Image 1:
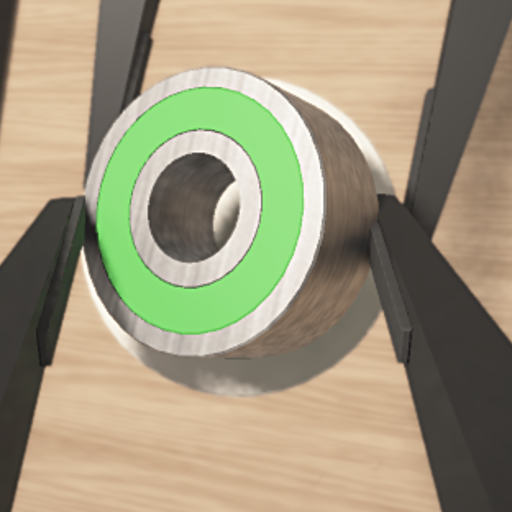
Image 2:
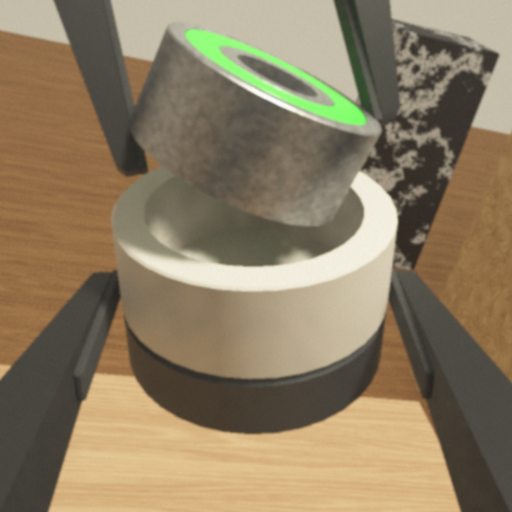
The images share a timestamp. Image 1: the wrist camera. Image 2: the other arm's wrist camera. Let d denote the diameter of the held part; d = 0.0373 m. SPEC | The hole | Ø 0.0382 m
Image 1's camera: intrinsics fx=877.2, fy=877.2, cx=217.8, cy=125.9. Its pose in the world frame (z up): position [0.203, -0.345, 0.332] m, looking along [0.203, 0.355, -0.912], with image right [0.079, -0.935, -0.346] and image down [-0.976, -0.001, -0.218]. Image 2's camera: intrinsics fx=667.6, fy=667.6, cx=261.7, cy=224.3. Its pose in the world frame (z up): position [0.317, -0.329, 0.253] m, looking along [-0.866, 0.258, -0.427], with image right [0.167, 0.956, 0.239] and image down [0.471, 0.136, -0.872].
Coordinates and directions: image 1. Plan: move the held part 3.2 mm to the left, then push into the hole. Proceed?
Not yet. Tilt the held part's rear end 26 degrees to the right, pivoting on its leading end. Then make that move, and guide it straight in.
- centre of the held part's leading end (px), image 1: (255, 222)
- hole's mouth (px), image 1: (237, 229)
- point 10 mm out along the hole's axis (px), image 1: (232, 219)
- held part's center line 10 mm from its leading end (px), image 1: (218, 213)
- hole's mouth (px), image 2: (254, 205)
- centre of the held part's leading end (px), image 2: (235, 163)
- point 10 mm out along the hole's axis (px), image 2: (254, 153)
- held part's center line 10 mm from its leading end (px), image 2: (261, 110)
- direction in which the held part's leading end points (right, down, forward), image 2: [-0.43, 0.83, 0.36]
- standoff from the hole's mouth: 8.3 mm
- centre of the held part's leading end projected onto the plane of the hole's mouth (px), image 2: (236, 207)
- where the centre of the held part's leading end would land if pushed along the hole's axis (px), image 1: (258, 230)
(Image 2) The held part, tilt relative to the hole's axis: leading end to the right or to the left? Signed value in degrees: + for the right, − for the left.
-25
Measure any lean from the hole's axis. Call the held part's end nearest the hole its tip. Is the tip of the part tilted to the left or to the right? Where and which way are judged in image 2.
The tip is tilted to the left.
